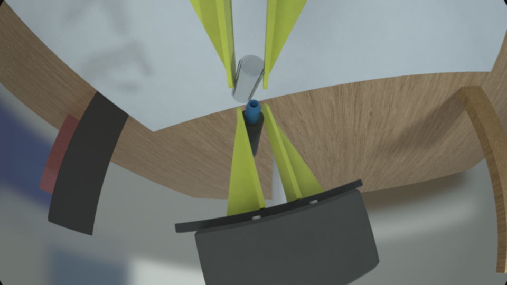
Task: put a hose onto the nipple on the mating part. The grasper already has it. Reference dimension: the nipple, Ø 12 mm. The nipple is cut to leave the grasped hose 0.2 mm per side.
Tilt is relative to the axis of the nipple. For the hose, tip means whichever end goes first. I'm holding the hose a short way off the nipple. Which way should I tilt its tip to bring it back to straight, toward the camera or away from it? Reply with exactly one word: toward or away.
toward
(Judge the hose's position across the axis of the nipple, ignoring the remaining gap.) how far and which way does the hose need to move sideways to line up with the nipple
8.6 mm right
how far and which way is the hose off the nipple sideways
8.6 mm left
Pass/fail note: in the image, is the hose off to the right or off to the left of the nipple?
Off to the left
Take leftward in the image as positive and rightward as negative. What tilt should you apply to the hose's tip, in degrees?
-9°
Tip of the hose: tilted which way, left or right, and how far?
9° to the left
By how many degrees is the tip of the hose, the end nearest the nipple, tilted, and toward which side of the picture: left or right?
9° to the left
